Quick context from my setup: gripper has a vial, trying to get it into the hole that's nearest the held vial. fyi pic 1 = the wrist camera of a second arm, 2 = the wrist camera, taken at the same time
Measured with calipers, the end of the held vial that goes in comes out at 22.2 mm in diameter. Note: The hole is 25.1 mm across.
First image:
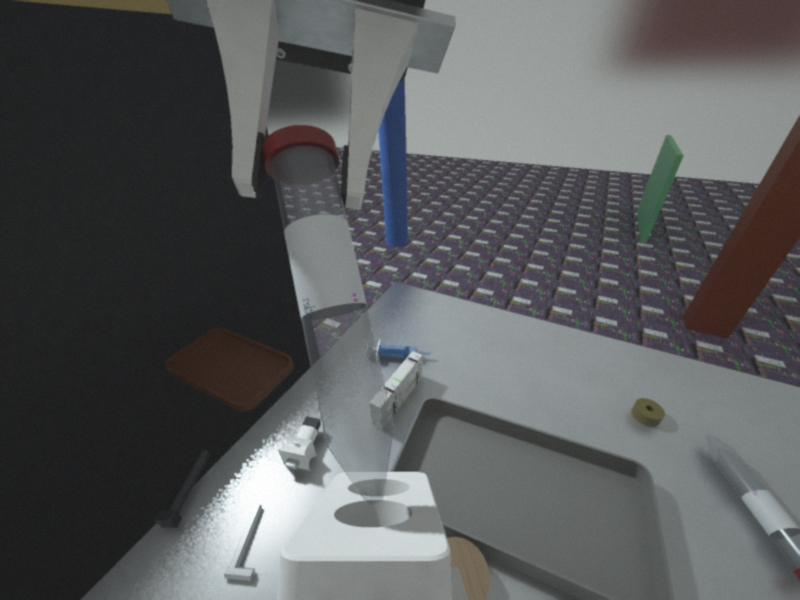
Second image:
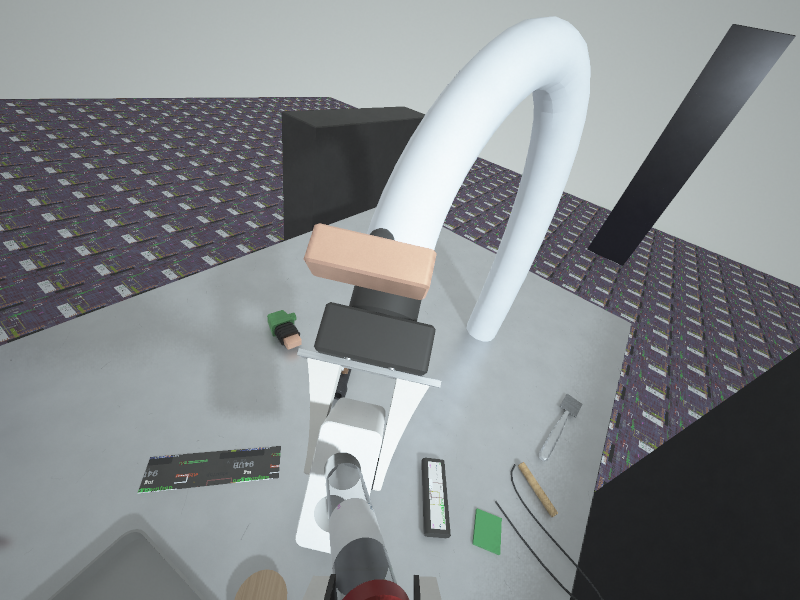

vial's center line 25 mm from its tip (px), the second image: [345, 486]
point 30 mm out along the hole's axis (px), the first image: [375, 414]
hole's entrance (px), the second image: [342, 471]
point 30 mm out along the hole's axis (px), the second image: [333, 496]
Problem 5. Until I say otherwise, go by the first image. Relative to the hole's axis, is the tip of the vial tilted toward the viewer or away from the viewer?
away
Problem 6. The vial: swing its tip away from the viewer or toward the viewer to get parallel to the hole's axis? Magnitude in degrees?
5° toward
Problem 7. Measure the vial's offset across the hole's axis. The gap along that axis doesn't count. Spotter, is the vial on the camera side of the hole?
Yes
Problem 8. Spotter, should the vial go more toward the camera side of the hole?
No
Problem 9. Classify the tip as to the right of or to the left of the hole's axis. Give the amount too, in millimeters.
0.3 mm right
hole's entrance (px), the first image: [373, 512]
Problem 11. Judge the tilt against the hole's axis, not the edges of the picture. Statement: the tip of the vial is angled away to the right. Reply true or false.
true
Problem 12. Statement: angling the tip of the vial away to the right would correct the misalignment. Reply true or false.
false
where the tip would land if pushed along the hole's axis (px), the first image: [374, 517]
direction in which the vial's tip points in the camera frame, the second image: [-0.25, 0.06, 0.97]
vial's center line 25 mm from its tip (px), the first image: [357, 418]
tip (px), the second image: [341, 467]
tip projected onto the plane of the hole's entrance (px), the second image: [343, 464]
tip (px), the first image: [374, 500]
